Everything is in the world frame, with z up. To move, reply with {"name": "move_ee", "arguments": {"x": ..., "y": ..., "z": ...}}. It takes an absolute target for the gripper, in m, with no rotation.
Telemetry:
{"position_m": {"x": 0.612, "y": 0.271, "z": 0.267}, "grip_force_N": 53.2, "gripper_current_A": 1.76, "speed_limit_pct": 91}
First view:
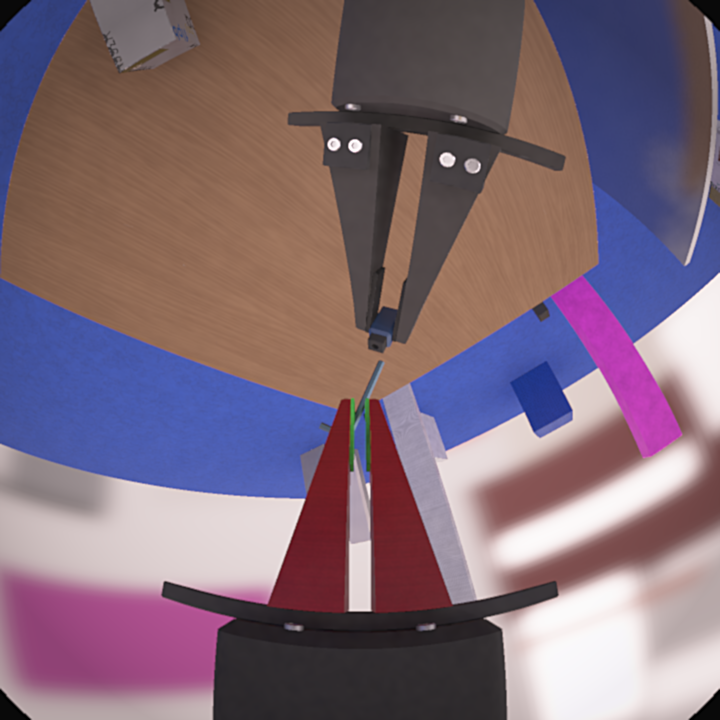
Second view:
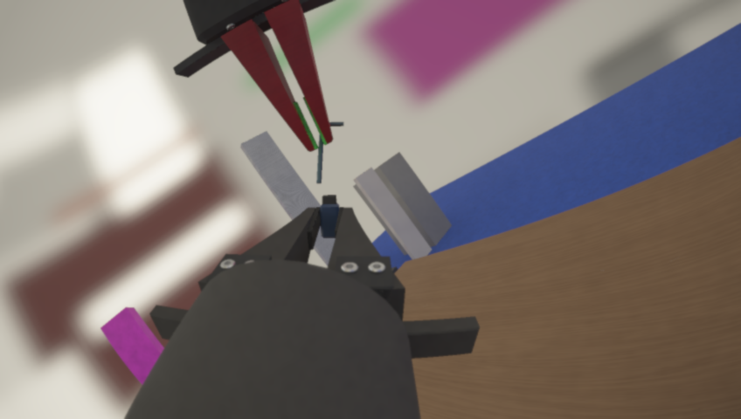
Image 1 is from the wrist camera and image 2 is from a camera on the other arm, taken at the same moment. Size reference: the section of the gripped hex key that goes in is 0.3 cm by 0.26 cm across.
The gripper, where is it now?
{"x": 0.612, "y": 0.271, "z": 0.267}
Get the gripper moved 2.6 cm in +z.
{"name": "move_ee", "arguments": {"x": 0.612, "y": 0.271, "z": 0.293}}
